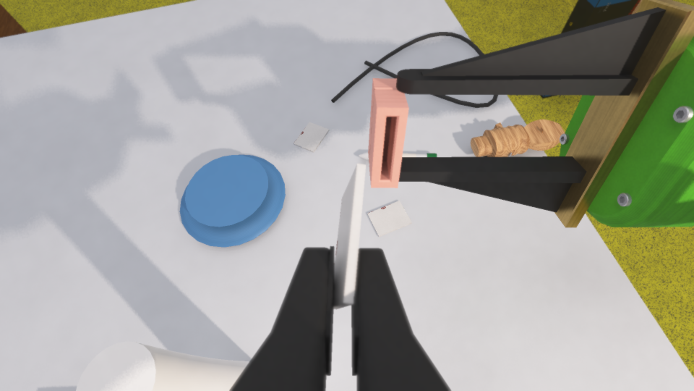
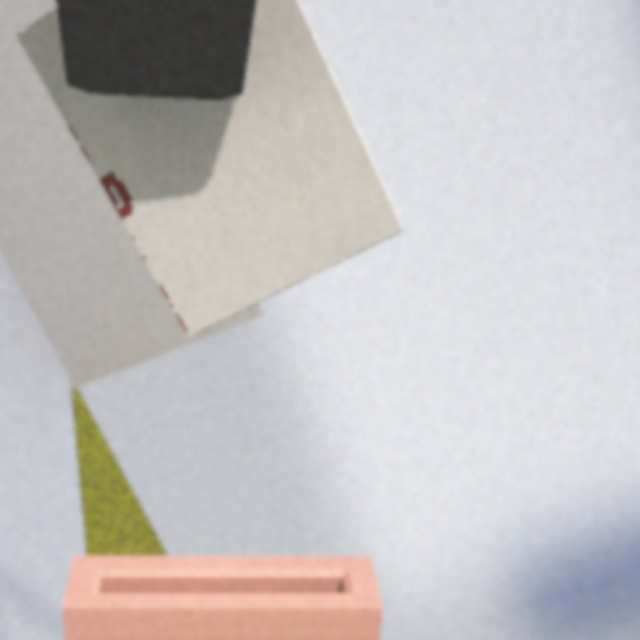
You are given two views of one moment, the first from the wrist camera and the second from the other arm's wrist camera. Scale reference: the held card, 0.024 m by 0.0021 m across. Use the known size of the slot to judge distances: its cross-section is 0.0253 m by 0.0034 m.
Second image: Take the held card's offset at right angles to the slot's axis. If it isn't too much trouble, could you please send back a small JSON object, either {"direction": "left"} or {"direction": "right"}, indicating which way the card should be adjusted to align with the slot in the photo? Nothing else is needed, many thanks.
{"direction": "left"}

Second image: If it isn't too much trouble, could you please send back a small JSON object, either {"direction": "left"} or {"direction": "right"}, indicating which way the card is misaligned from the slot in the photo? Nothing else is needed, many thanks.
{"direction": "right"}

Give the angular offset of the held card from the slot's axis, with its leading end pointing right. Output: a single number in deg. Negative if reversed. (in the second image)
29

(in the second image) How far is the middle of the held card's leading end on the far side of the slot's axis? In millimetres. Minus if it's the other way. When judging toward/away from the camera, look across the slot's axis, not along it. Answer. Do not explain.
12.9

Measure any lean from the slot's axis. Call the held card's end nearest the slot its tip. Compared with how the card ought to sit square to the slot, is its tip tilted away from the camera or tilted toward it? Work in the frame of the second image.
Toward it

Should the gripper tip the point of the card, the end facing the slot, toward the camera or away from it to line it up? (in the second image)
Away from it

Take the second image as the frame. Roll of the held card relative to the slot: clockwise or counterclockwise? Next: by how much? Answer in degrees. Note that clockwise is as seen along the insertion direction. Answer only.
clockwise, 10°

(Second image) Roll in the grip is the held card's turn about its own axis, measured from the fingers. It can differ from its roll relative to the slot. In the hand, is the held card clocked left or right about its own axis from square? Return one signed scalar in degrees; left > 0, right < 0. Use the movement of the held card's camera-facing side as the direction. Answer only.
9

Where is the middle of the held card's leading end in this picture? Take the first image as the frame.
(352, 182)

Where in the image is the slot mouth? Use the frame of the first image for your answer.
(388, 151)

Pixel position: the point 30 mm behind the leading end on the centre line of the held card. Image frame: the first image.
(340, 298)

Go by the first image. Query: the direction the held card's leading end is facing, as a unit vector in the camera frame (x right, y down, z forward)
[0.10, -0.93, 0.36]

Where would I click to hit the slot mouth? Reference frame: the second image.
(222, 580)

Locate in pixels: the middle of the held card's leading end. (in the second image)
(293, 283)

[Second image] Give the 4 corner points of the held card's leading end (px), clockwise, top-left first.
(193, 330), (404, 225), (403, 231), (189, 337)

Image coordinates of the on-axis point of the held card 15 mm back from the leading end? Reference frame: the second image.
(219, 142)

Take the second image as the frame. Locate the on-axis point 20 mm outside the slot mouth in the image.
(222, 400)

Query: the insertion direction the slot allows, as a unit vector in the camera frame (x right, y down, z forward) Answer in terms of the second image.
[0.00, 0.84, 0.55]

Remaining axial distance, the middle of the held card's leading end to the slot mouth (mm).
27.0 mm

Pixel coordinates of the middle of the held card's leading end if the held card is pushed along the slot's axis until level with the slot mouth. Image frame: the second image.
(284, 520)

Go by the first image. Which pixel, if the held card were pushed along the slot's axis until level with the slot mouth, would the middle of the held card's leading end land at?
(351, 132)
